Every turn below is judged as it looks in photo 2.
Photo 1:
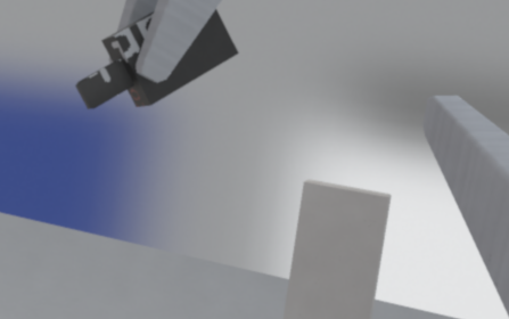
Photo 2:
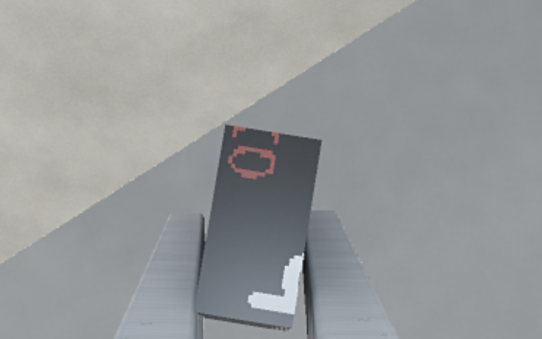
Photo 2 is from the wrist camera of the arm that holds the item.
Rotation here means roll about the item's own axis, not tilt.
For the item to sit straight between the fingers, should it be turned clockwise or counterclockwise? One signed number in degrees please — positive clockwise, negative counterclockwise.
-10
